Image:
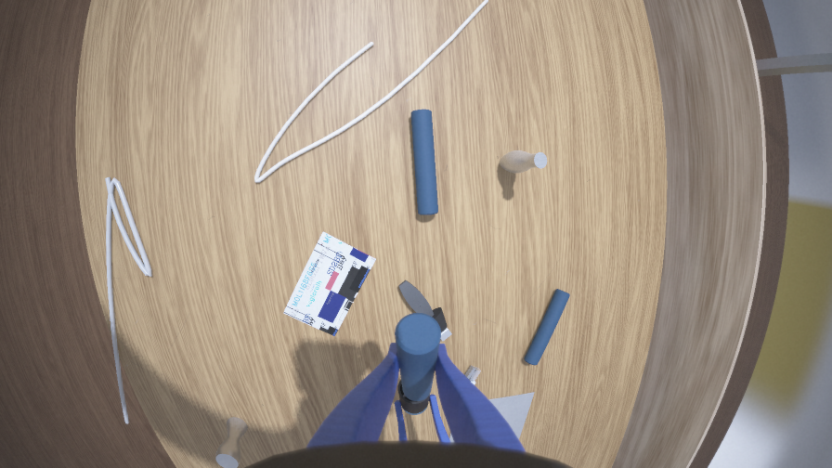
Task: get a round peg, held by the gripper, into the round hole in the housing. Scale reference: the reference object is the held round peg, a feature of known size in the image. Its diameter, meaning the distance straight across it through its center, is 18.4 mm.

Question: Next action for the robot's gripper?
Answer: Move the round peg 2 mm left and 3 mm up in the image. Then slide it straight in.
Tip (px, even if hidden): (416, 388)
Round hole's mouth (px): (414, 388)
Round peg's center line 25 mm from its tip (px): (417, 377)
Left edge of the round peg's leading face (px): (404, 387)
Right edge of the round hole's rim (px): (428, 388)
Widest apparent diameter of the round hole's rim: 28 px
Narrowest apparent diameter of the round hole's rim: 27 px
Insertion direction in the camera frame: [-0.01, 0.63, 0.77]
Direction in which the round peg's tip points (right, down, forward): [-0.01, 0.63, 0.77]

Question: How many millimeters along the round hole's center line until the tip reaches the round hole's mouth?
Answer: Unclear from nearly end-on: about 8 to 32 mm. A side view would help.
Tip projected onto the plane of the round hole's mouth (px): (416, 392)
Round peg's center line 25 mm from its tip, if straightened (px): (417, 377)
